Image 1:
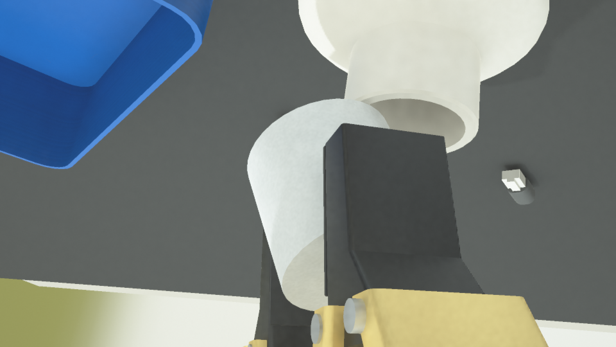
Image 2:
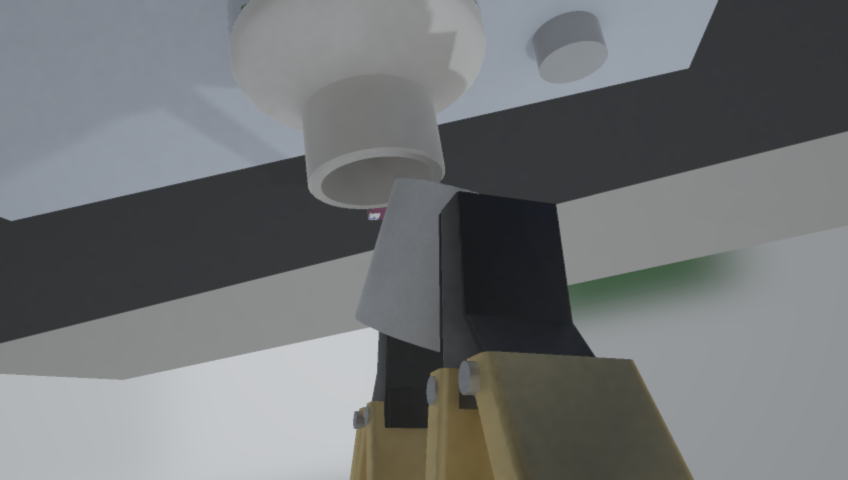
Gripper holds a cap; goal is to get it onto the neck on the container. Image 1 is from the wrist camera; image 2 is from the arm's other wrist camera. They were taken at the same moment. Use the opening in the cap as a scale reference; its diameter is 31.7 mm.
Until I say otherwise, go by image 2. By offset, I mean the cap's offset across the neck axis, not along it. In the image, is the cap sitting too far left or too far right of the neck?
Right
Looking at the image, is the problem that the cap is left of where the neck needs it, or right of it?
It's right of it.
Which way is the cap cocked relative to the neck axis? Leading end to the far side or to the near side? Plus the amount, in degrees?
16° to the near side
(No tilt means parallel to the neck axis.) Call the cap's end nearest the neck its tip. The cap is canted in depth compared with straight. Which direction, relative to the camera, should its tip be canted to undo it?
Away from the camera
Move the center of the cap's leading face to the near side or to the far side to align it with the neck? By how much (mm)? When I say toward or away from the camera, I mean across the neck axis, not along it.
1.5 mm to the far side
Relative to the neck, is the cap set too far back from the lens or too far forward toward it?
Too far forward toward the lens, 1.5 mm.
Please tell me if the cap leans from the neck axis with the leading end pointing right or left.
Right
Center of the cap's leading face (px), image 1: [319, 154]
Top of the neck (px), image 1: [408, 127]
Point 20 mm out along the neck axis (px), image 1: [401, 208]
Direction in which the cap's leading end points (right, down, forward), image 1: [-0.28, -0.73, 0.63]
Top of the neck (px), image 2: [377, 182]
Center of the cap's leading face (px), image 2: [469, 201]
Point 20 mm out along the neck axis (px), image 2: [388, 266]
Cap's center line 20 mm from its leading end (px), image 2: [444, 288]
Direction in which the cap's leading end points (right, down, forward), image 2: [0.28, -0.96, 0.03]
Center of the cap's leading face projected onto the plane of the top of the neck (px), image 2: [463, 166]
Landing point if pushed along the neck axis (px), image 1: [324, 122]
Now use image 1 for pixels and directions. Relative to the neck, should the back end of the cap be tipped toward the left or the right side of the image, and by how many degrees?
Toward the left side, 25 degrees
